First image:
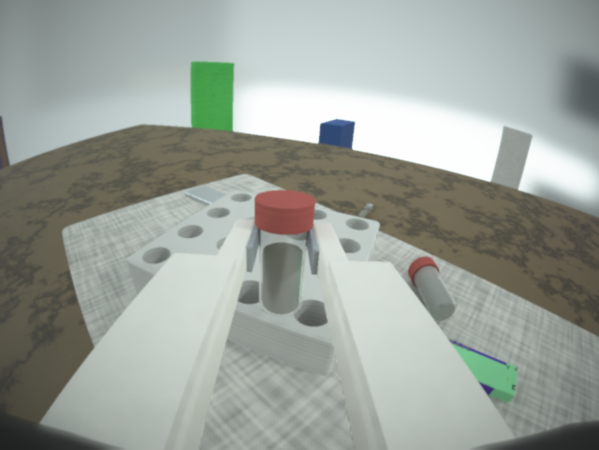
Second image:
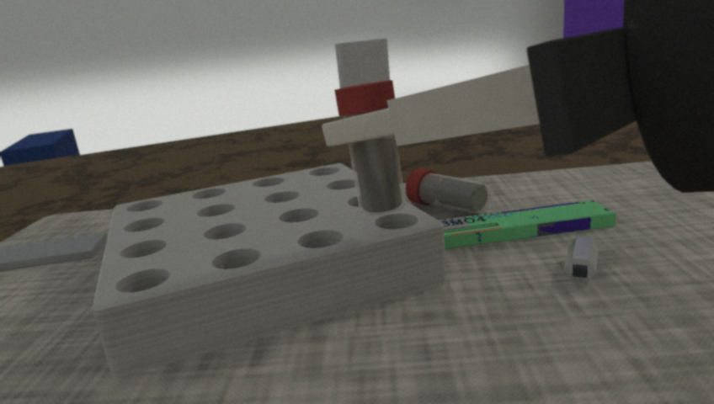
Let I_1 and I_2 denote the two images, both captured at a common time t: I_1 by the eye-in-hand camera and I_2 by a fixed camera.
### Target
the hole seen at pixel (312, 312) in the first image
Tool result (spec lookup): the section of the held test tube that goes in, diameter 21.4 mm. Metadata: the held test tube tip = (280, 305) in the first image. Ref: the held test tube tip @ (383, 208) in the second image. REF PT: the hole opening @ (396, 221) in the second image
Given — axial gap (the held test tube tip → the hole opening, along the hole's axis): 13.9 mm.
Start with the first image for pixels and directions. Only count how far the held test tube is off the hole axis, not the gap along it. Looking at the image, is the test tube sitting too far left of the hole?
Yes
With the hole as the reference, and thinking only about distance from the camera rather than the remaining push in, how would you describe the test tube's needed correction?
Further from the camera
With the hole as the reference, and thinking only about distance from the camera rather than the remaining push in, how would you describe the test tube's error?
Closer to the camera than the target
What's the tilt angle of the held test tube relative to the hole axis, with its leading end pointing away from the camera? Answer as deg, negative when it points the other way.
-5
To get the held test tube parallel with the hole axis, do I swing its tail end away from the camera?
No
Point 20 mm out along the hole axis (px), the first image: (315, 285)
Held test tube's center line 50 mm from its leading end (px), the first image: (284, 212)
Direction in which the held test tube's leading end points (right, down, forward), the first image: [-0.06, 0.92, 0.38]
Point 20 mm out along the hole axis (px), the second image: (393, 183)
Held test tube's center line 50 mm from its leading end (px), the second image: (365, 99)
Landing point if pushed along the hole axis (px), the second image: (385, 236)
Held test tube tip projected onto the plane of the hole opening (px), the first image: (279, 323)
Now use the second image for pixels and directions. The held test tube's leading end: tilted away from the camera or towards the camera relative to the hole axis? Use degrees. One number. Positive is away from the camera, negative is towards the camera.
-4
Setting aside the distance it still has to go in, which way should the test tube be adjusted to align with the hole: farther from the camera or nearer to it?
Farther
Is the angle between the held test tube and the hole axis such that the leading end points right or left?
Right
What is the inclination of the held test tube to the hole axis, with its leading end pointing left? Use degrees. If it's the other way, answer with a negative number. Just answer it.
-4
